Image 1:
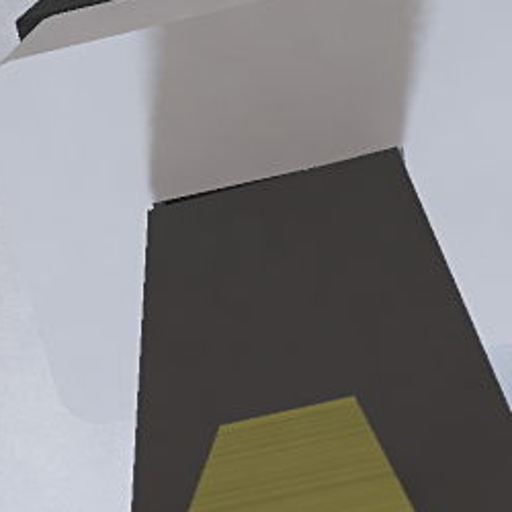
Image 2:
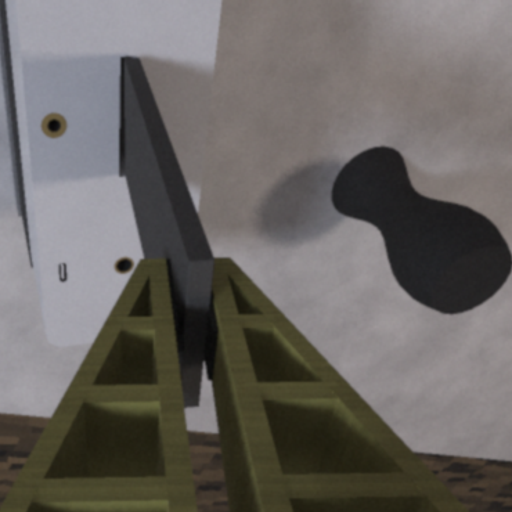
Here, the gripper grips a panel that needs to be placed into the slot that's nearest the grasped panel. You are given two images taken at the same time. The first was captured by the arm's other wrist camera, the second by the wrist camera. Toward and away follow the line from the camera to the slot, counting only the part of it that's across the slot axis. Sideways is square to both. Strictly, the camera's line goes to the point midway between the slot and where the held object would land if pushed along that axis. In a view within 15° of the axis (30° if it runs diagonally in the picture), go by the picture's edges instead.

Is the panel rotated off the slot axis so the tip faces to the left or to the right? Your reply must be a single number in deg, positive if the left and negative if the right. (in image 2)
-6
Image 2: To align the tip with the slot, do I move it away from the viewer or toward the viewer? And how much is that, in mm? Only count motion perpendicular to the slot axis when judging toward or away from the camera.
0 mm
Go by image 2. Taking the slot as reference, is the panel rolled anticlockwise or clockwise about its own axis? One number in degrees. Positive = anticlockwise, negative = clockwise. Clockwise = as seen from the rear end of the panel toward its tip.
+2
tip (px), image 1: (273, 192)
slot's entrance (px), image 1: (279, 192)
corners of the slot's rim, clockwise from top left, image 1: (152, 203), (403, 147), (407, 181), (159, 235)
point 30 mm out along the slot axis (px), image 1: (287, 247)
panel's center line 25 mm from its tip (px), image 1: (284, 257)
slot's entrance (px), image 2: (127, 120)
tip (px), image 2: (131, 121)
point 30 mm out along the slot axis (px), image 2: (151, 164)
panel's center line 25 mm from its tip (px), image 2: (142, 159)
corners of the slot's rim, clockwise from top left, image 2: (120, 56), (137, 55), (133, 175), (118, 177)
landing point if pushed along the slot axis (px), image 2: (129, 117)
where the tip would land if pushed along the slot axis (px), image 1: (273, 188)
